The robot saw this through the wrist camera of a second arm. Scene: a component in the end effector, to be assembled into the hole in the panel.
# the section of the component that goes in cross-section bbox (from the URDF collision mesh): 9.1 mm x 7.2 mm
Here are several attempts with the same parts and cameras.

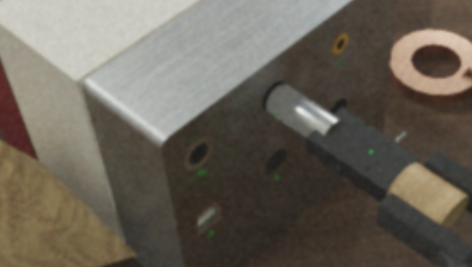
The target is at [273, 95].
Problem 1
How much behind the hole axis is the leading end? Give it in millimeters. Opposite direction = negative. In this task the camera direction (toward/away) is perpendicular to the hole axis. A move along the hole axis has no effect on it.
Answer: 0.0
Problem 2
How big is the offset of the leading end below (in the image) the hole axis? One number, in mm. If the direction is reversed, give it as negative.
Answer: 0.0
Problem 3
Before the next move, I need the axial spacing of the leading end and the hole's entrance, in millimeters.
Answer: 1.3 mm

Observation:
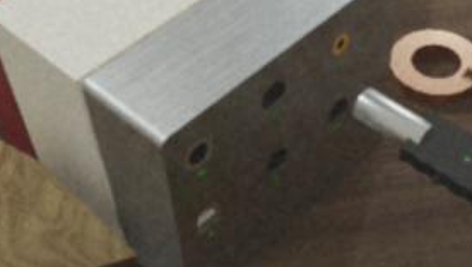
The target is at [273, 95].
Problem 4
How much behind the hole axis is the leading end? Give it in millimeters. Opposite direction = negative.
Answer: 6.4
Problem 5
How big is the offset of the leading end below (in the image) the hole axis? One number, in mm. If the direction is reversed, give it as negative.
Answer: -11.9
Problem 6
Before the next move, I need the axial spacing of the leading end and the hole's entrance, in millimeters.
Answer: 21.0 mm

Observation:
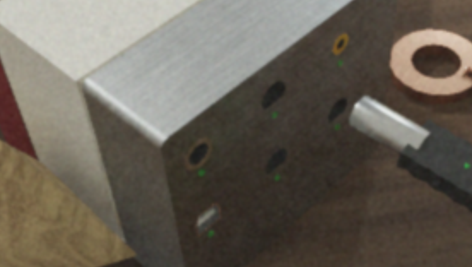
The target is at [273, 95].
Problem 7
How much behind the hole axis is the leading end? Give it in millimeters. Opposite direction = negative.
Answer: 5.8
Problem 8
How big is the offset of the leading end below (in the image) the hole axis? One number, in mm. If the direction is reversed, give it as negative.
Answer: -9.4
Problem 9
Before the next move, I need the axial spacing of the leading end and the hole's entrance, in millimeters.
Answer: 21.6 mm

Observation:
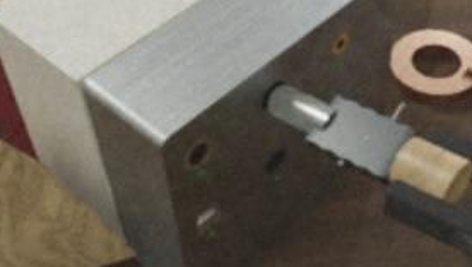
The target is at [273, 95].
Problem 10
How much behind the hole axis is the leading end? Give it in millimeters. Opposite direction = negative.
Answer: -0.1
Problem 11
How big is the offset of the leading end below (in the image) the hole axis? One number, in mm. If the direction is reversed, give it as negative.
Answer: 0.1
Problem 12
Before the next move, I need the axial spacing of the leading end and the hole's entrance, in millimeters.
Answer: 2.4 mm

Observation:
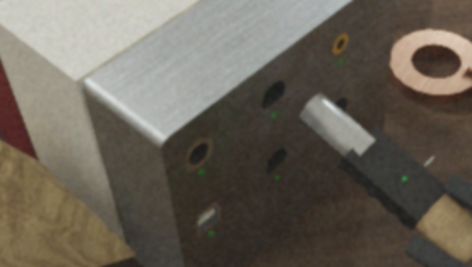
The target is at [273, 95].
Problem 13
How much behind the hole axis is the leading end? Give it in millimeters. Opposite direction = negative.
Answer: 5.0
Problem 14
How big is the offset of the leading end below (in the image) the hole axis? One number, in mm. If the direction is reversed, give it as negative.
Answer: -3.5
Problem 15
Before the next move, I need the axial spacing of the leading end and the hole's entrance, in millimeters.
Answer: 8.9 mm

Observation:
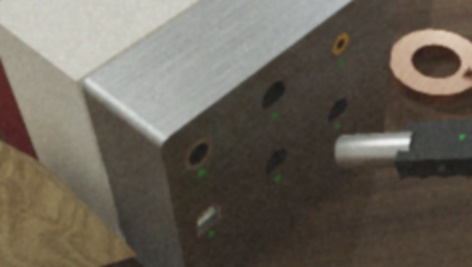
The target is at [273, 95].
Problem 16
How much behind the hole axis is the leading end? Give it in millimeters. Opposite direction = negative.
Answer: -1.0
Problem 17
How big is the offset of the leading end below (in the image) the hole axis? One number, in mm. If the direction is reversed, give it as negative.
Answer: 2.5
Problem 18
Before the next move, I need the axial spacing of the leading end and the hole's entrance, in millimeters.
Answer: 27.6 mm

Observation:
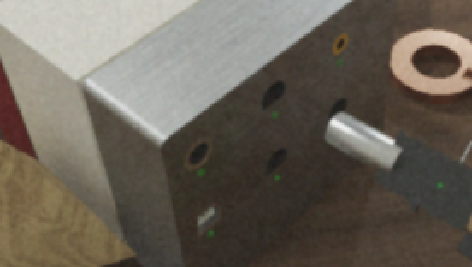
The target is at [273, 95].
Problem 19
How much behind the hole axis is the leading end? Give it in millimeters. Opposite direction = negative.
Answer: -1.5
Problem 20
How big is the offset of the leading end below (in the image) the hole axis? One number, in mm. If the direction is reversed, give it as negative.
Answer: -2.1
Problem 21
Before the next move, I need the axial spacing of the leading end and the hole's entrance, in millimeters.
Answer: 21.8 mm
